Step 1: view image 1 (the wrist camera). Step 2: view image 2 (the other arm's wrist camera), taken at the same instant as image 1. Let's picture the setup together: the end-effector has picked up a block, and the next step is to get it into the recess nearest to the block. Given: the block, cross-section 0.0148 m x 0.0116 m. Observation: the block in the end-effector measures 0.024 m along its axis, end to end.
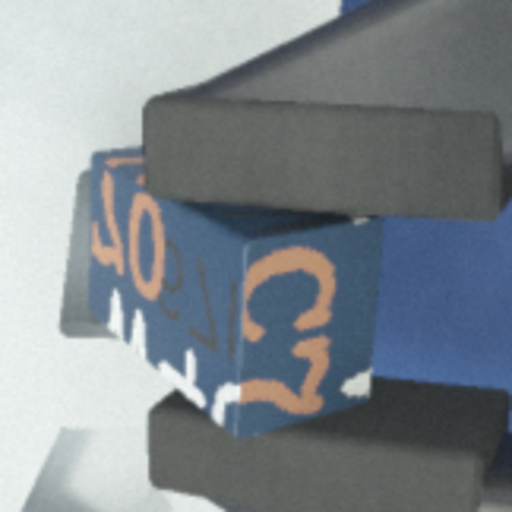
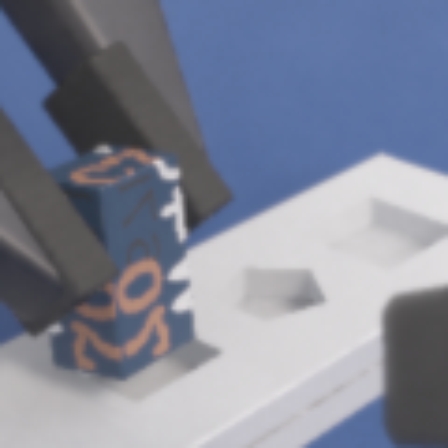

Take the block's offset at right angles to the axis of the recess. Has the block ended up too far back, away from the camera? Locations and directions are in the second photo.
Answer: No
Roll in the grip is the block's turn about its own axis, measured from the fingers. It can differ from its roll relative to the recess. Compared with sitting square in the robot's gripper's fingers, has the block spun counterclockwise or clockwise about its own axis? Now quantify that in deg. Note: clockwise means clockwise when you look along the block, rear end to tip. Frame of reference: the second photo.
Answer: 0 degrees
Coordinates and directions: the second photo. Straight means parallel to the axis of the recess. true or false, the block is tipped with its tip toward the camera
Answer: true
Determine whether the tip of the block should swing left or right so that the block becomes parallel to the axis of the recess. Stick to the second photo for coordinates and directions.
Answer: left
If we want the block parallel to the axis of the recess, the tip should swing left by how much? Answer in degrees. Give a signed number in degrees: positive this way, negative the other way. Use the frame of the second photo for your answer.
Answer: 3
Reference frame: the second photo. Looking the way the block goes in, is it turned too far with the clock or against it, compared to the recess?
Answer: Against it
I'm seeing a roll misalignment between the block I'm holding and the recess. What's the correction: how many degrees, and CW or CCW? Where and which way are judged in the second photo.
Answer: 9° CW
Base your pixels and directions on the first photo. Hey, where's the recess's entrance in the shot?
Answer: (134, 257)
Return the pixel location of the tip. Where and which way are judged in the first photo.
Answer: (149, 225)
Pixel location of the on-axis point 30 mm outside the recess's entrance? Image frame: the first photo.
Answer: (282, 374)
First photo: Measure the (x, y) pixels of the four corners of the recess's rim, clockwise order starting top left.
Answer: (78, 167), (209, 177), (186, 340), (57, 337)
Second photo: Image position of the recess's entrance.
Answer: (148, 360)
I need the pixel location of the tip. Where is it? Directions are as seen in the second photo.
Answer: (125, 351)
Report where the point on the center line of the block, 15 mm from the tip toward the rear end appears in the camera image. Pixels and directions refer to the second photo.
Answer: (112, 238)
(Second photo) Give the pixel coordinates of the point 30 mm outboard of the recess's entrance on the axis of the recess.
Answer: (134, 145)
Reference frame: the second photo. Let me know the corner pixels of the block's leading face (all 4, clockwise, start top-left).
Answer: (51, 366), (127, 324), (198, 337), (124, 381)
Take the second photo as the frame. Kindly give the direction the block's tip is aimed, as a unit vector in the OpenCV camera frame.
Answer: [0.07, 0.95, 0.30]
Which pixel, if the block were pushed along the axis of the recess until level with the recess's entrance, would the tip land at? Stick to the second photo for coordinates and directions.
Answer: (127, 372)
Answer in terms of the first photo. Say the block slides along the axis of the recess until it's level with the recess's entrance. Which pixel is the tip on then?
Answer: (138, 218)
